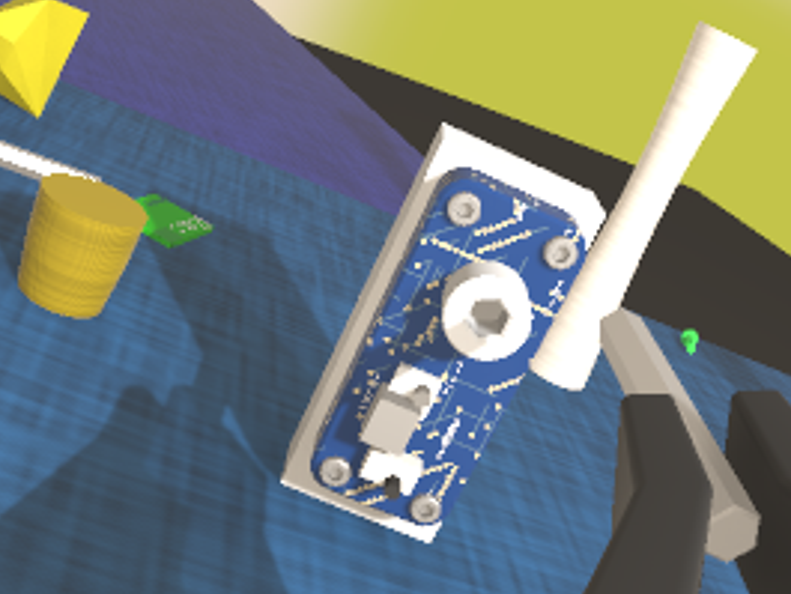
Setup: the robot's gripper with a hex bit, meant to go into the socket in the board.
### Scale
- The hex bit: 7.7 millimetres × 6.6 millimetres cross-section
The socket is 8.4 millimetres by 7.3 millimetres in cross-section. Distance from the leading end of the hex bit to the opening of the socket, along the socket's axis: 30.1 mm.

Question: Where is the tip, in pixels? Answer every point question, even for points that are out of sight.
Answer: [619, 328]
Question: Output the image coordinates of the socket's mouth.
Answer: [487, 319]
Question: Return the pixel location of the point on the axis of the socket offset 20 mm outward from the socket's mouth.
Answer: [492, 360]
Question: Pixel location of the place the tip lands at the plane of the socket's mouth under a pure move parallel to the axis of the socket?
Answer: [594, 270]
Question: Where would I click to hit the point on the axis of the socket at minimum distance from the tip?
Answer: [496, 384]
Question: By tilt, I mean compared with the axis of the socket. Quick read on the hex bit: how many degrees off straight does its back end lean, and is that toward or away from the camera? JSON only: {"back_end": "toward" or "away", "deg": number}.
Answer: {"back_end": "away", "deg": 2}
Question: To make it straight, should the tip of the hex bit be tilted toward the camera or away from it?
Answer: The tip should be tilted 2° away from the camera.
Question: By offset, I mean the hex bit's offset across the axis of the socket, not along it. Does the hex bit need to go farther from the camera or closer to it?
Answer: Farther from the camera, by 3.6 mm.
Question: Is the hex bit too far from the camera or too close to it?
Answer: Too close to the camera, by 3.6 mm.
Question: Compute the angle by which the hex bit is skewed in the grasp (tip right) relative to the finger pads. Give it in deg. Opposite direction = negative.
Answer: -2
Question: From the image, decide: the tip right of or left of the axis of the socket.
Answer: right
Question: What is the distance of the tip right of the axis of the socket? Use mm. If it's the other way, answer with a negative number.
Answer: 21.5
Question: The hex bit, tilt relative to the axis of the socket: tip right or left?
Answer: left
